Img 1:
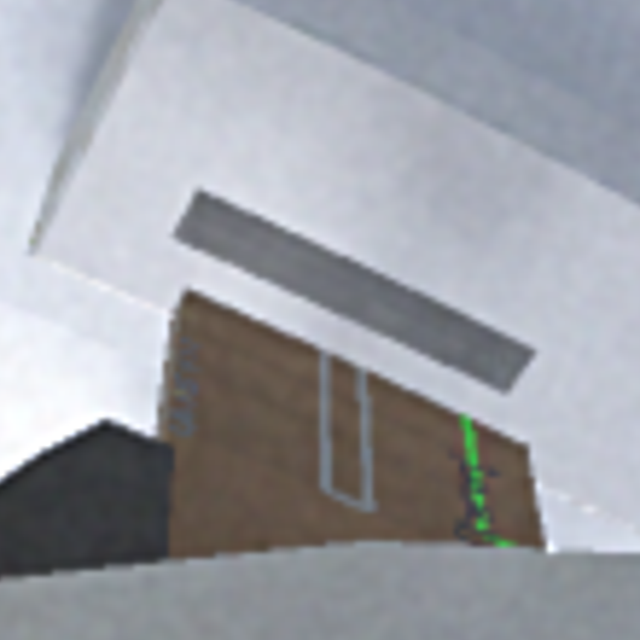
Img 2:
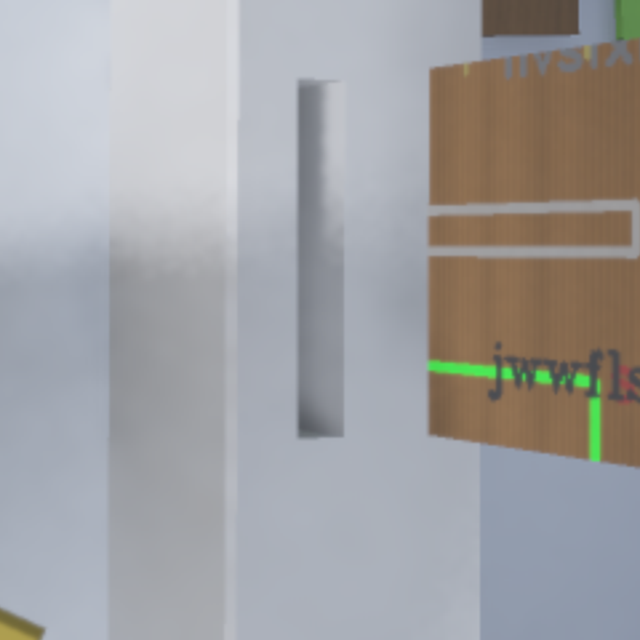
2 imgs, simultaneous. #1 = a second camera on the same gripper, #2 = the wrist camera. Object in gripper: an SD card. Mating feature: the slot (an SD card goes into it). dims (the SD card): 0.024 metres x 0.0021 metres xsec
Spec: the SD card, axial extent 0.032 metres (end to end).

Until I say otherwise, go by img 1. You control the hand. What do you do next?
It's lined up and straight, so push it straight in.
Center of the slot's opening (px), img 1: x=358, y=293
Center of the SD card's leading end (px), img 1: x=353, y=378
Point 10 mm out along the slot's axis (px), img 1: x=362, y=366
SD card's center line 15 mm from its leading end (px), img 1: x=359, y=515
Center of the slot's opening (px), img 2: x=321, y=258
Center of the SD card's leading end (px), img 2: x=439, y=251
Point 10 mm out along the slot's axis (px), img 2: x=423, y=259
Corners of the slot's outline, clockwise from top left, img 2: x=297, y=78, x=344, y=80, x=343, y=436, x=296, y=438
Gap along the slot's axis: 12 mm
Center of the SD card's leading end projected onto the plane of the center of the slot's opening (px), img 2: x=318, y=251
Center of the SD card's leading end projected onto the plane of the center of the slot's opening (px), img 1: x=349, y=292
